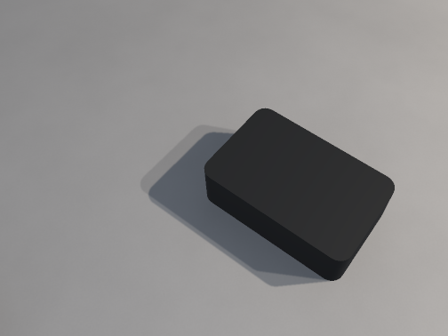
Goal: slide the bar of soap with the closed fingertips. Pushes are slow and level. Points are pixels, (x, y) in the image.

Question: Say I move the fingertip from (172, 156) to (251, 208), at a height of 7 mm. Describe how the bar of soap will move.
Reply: It slides, and turns counterclockwise by about 15° (seen from above).
